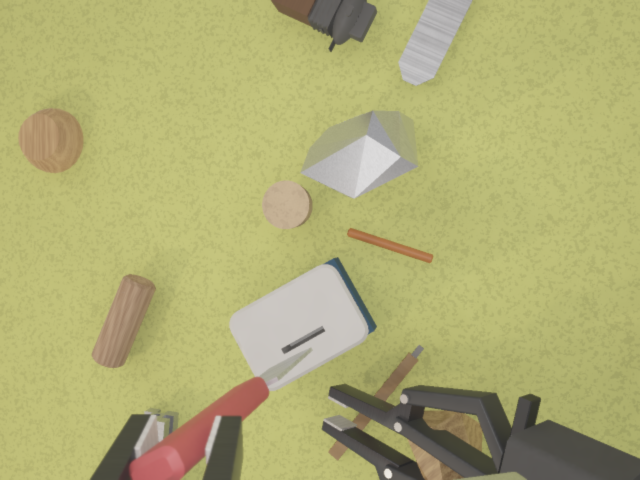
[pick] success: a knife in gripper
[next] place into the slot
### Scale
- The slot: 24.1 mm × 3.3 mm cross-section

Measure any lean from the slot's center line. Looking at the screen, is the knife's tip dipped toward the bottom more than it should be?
No
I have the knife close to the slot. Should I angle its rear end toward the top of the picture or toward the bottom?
Top
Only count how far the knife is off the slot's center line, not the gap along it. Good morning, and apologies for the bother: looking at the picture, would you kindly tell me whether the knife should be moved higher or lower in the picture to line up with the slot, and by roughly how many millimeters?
Higher, by 5 mm
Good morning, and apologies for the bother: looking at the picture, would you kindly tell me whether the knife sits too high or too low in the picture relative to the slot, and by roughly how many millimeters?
Too low, by 5 mm
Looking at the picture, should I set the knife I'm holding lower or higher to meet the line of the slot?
higher
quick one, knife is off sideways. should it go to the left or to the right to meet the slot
to the right
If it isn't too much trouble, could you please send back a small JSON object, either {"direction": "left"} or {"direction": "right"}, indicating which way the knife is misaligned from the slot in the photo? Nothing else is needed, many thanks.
{"direction": "left"}
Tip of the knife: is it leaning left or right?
Right.
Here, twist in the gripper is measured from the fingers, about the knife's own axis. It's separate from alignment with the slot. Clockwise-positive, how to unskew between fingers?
+29°
